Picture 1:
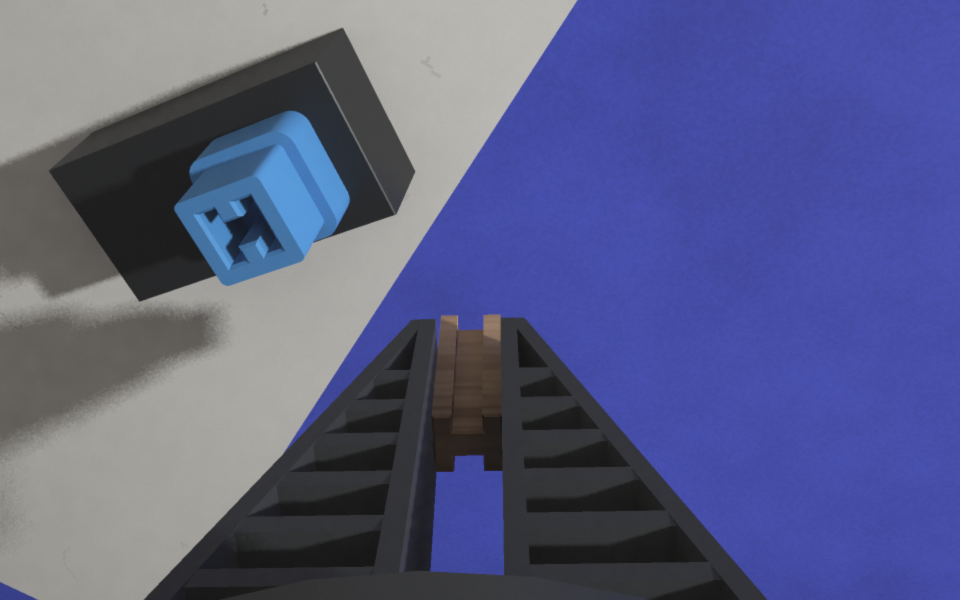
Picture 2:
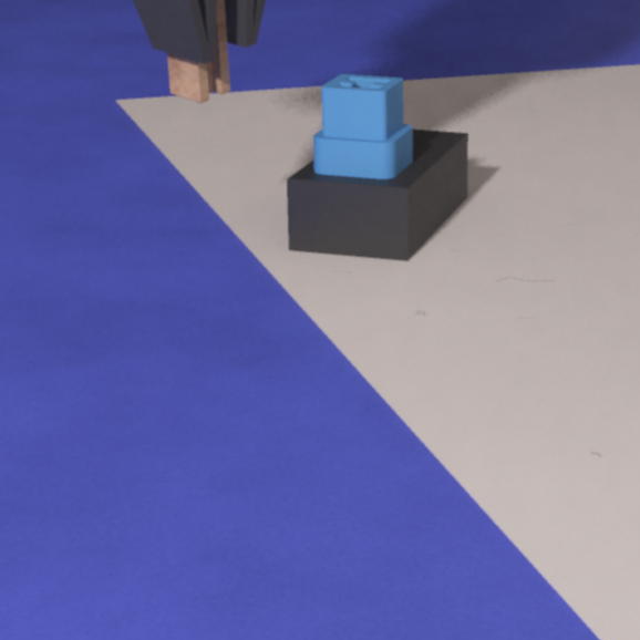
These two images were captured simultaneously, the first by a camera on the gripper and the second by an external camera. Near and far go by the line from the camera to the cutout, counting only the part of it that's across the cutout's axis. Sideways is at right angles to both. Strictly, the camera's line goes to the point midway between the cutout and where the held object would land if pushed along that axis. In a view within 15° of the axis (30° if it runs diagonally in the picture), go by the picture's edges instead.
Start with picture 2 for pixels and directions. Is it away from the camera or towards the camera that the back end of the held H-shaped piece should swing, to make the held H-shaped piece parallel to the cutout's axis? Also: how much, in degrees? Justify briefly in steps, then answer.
Tip at [200, 93]
10 mm back along its center line: [197, 47]
If it were straight, that would be at [198, 45]
The difference has a component of 1.5 px towards the camera
At about 0.94 px/mm, that's 1.5 / 0.94 = 1.6 mm
Its back end leans asin(1.6 / 10) = 9° that way, so its tip points away from the camera
=> Away, 9°
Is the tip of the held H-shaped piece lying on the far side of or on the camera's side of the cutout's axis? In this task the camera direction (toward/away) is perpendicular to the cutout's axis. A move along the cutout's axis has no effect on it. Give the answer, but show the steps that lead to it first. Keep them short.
Picture 2: tip at [200, 93], cutout at [362, 82]
Picture 1: tip at [471, 340], cutout at [239, 233]
Let g be the gap along the axis, d the offset away from picture 2's camera, and s the offset to the right in picture 2
s ≈ -34.7 mm
In picture 2 it looks -2.2 mm out along the axis: 0.98 g + 0.21 d + 0.01 s = -2.2
In picture 1 it looks -6.0 mm out along the axis: 0.59 g + 0.8 d - 0.13 s = -6.0
Solving: g = 1.1 mm, d = -13.9 mm
=> Camera's side
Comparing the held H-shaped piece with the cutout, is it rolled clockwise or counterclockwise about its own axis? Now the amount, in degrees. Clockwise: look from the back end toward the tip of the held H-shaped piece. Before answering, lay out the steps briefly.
Across its tip, its midline runs from [185, 99] to [215, 87]
Matched to the cutout, that would run from [192, 100] to [208, 85]
So it's rolled about 22° clockwise
=> Clockwise, 22°
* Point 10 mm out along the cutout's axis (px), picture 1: [215, 268]
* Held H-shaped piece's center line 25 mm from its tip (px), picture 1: [468, 437]
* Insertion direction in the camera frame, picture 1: [0.14, -0.54, 0.83]
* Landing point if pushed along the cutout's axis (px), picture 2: [200, 98]
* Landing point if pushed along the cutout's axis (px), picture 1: [472, 335]
